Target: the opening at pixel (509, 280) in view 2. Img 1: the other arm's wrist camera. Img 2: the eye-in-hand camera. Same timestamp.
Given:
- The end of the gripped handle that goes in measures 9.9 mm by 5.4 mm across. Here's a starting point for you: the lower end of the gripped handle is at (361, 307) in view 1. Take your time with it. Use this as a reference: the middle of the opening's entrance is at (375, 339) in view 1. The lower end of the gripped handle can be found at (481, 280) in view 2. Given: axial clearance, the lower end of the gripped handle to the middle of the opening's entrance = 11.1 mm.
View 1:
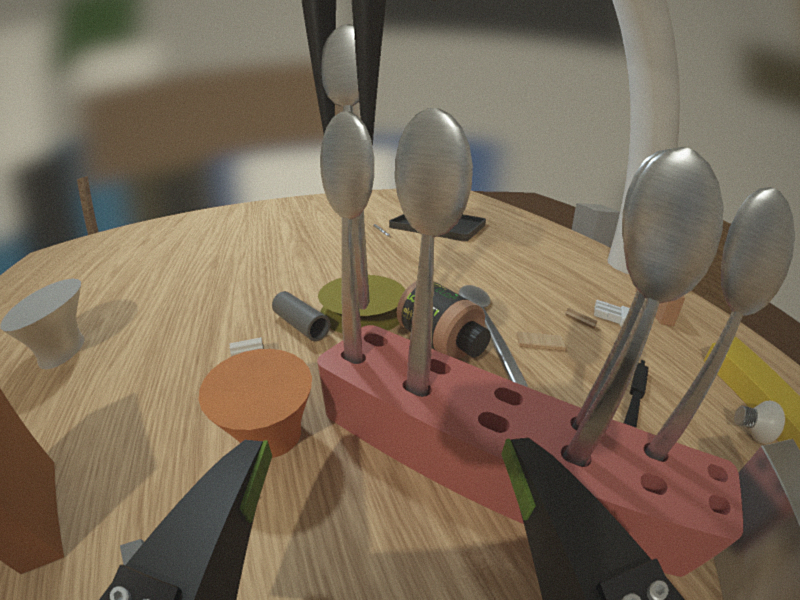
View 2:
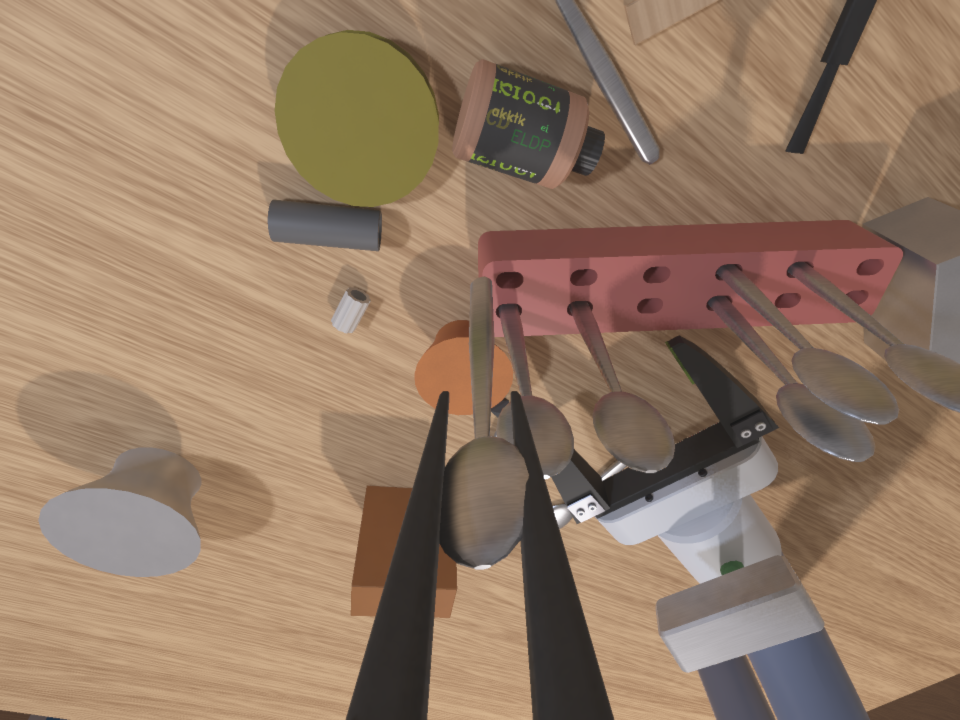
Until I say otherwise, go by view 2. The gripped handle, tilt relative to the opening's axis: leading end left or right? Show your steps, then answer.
Leading end at (481, 280)
50 mm back along its center line: (481, 340)
If it were straight, that would be at (489, 340)
The difference has a component of 7.9 px left
At about 2.64 px/mm, that's 7.9 / 2.64 = 3.0 mm
Its back end leans asin(3.0 / 50) = 3° that way, so its leading end points right
So: right
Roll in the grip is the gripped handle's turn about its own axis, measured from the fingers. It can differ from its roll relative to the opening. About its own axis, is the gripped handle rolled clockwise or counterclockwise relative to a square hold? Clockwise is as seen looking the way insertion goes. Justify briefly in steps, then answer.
Across its leading end, its midline runs from (475, 281) to (487, 278)
Square in the fingers, that would run from (474, 280) to (487, 280)
So it's rolled about 17° counterclockwise
So: counterclockwise
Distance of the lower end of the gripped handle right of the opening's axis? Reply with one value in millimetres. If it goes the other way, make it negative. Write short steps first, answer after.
Leading end at (481, 280), opening at (509, 280)
Gap along the axis ≈ 11.1 mm
Pushed straight in, it lands at (479, 269)
Its miss has a component of 27.4 px left
Scale that way ≈ 2.08 px/mm
Offset = 27.4 / 2.08 = 13.2 mm
So: -13.2
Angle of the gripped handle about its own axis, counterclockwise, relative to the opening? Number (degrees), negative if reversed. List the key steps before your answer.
Across its leading end, its midline runs from (475, 281) to (487, 278)
Matched to the opening, that would run from (474, 280) to (487, 280)
So it's rolled about 16° counterclockwise
So: 16
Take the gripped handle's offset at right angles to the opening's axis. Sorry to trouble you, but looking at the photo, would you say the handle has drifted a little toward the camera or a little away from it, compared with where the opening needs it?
toward
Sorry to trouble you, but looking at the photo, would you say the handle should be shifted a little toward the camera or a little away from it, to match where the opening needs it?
away
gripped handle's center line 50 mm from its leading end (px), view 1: (354, 214)
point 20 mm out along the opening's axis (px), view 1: (375, 305)
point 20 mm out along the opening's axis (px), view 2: (514, 300)
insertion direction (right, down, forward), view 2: [-0.06, -0.59, 0.81]
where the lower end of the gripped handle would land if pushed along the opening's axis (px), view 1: (362, 325)
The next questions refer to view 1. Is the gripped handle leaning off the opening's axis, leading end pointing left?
no
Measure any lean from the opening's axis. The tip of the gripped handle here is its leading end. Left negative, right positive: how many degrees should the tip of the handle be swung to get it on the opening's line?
-3°
